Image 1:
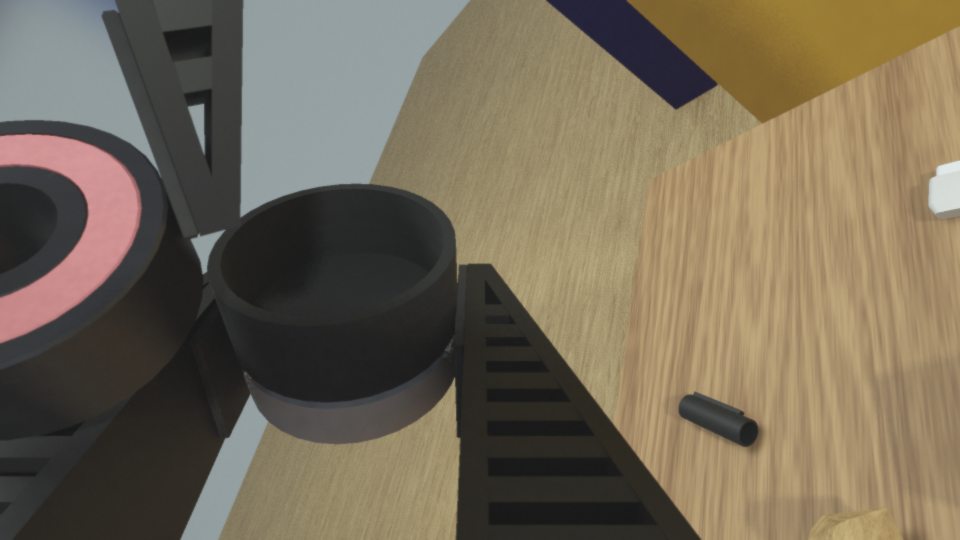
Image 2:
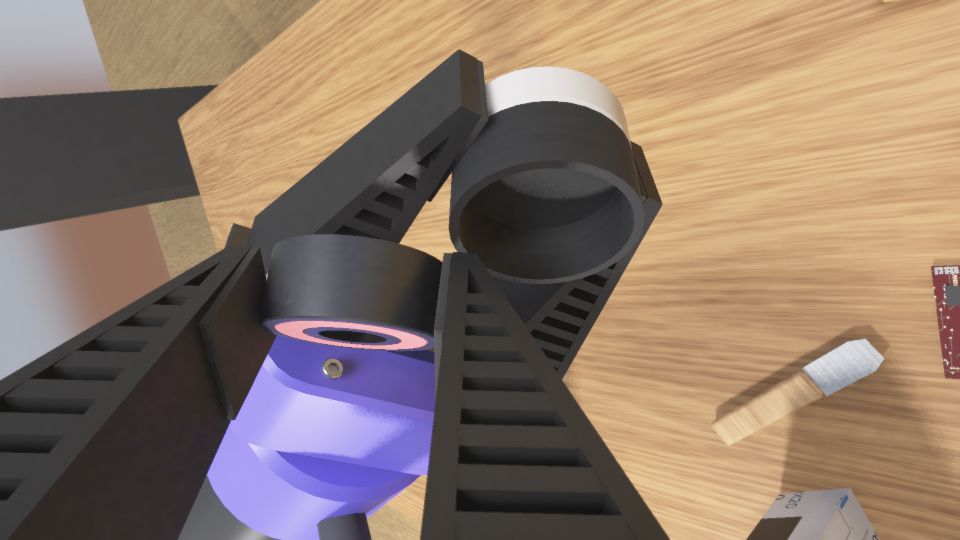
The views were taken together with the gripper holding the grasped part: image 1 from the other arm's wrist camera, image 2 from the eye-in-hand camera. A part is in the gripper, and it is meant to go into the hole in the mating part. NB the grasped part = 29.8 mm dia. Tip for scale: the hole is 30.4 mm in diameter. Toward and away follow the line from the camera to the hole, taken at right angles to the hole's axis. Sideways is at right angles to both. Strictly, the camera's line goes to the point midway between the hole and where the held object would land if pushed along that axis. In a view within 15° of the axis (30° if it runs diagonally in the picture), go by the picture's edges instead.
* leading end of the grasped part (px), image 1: (55, 303)
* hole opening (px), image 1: (335, 242)
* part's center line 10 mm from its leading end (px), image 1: (2, 248)
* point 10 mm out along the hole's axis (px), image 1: (323, 179)
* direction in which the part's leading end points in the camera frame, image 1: [-0.12, 0.57, 0.81]
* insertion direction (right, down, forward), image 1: [0.00, 0.79, 0.61]
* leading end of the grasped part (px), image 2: (362, 264)
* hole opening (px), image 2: (545, 230)
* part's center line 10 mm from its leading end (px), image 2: (354, 320)
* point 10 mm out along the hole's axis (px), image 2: (548, 278)
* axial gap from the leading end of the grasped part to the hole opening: 5 mm
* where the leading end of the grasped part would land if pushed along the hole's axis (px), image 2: (366, 239)
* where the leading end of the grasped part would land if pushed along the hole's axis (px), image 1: (76, 339)
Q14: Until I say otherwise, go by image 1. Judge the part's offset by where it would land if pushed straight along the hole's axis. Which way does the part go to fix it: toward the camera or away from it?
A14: Away from the camera, 4 mm.
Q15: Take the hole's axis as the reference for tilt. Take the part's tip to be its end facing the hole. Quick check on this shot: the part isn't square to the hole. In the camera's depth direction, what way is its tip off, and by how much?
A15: Away from the camera, 18°
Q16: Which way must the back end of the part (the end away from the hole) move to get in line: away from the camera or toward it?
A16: Away from the camera
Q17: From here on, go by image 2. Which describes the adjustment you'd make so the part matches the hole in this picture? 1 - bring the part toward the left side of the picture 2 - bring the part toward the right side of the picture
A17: 2
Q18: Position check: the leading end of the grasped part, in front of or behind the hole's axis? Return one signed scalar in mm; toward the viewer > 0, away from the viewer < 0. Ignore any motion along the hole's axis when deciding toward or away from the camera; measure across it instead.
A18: -5
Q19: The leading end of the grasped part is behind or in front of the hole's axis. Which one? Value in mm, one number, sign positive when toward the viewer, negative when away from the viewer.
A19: -5
